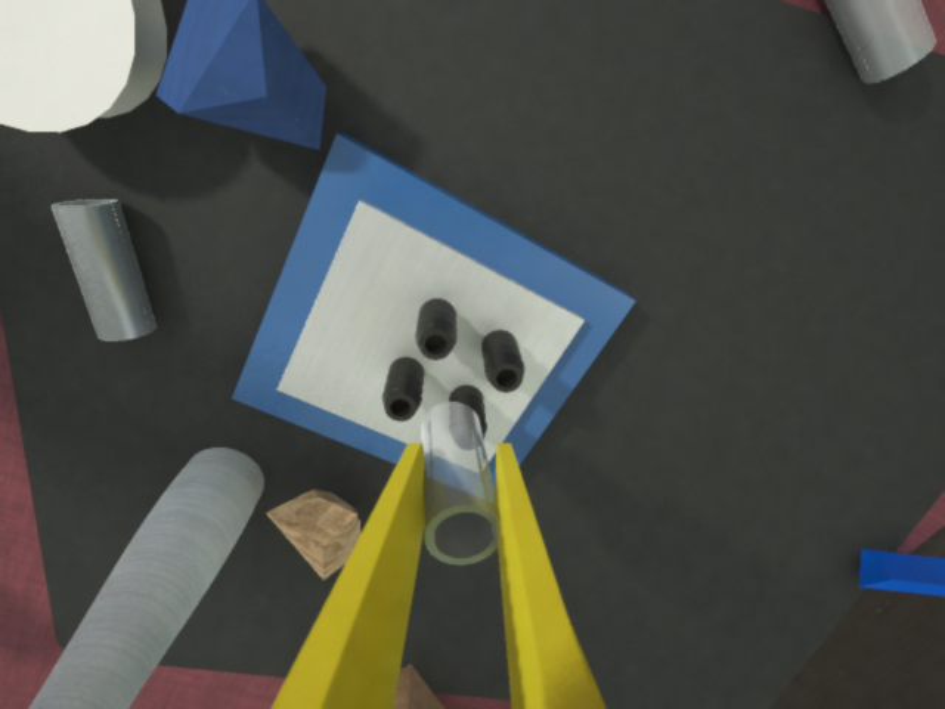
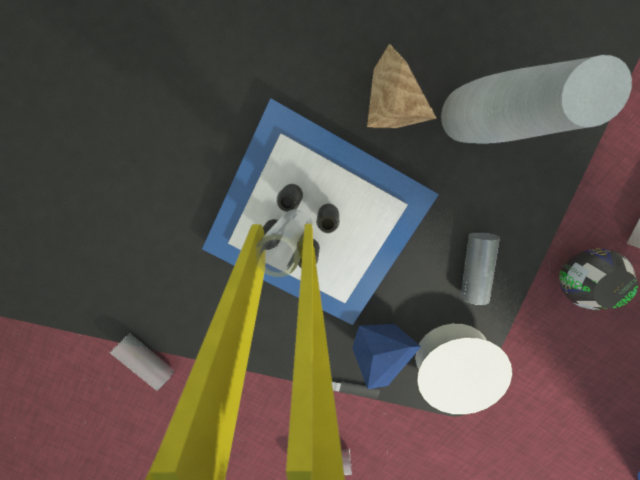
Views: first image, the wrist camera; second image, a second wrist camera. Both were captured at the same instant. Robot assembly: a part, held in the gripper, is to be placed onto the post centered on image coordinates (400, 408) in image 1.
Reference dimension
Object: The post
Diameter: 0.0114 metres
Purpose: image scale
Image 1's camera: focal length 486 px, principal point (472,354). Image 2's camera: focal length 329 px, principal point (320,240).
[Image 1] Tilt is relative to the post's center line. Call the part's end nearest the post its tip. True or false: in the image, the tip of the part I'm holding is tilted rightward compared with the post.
False
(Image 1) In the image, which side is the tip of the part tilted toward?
Left
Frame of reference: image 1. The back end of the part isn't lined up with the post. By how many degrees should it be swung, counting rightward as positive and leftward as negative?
-3.6°
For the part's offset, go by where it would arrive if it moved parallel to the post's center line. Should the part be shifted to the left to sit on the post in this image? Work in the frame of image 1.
Yes
